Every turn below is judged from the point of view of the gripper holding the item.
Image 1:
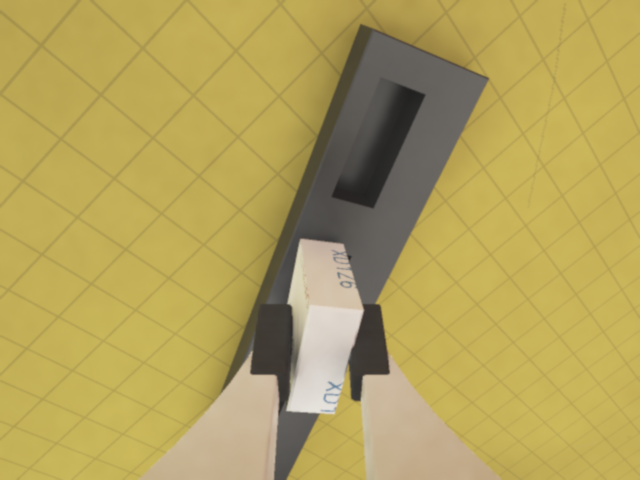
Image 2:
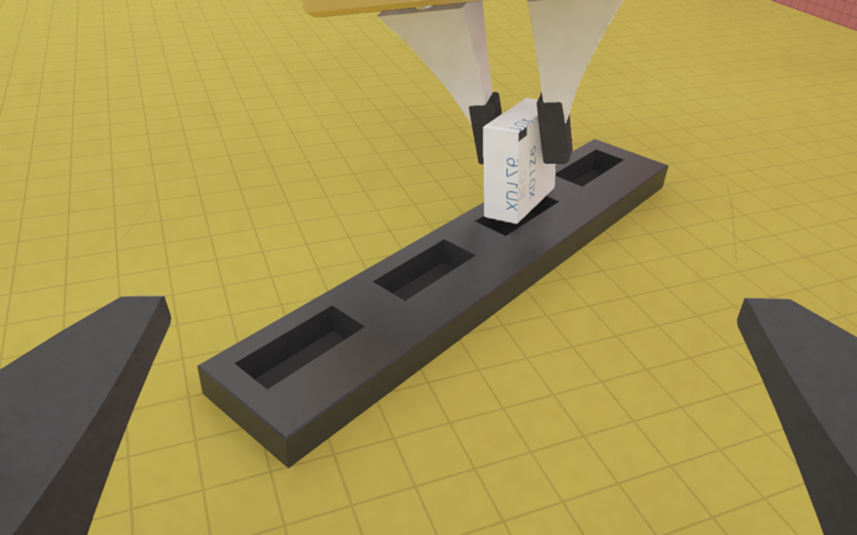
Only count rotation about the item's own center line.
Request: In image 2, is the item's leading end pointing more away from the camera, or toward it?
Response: away

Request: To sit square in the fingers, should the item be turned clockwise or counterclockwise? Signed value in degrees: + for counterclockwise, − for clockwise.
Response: 11
